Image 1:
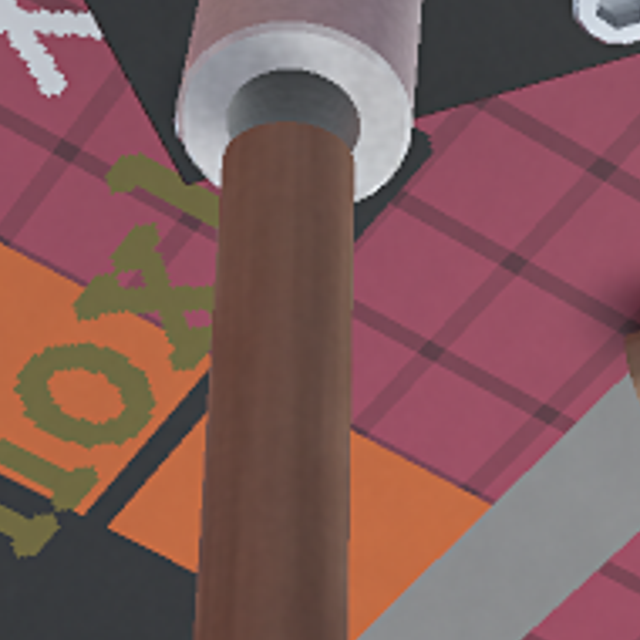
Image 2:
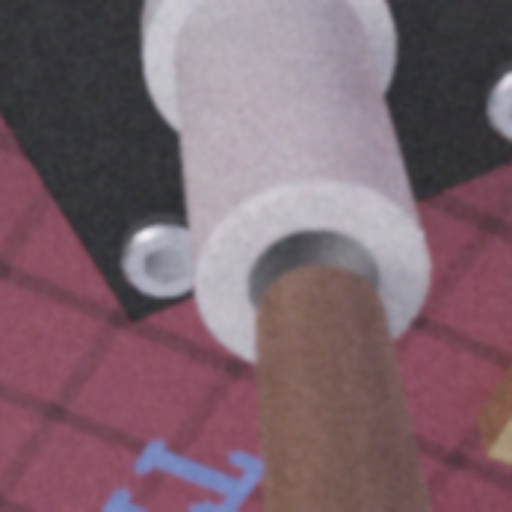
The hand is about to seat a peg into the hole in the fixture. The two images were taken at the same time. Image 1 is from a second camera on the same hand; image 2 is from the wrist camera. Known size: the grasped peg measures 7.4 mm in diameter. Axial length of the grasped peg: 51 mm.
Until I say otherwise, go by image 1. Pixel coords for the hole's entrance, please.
[293, 124]
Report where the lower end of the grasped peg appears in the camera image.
[288, 164]
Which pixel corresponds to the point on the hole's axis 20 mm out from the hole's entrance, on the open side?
[258, 357]
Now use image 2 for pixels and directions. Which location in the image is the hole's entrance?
[313, 283]
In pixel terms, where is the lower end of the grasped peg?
[321, 327]
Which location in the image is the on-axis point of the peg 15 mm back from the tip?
[341, 476]
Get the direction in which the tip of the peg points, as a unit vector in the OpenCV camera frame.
[0.02, -0.17, 0.99]
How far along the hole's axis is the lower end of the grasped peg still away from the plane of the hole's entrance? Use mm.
4 mm
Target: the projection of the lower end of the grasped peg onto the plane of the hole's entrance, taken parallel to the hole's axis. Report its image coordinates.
[312, 283]
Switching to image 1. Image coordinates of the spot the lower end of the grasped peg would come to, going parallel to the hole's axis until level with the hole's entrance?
[294, 124]
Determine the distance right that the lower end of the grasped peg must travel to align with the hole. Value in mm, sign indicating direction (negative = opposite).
0
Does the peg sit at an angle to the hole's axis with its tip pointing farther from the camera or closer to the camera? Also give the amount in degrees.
Closer, 14°
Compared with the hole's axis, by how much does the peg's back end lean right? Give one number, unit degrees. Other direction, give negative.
5
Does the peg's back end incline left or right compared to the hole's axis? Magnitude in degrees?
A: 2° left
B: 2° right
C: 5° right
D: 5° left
C
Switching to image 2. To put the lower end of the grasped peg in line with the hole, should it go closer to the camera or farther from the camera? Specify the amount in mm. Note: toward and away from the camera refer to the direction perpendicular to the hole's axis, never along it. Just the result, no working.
0 mm
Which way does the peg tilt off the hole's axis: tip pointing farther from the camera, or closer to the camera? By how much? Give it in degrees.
Farther, 15°
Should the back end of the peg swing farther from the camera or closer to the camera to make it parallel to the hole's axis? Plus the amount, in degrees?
Farther, 15°
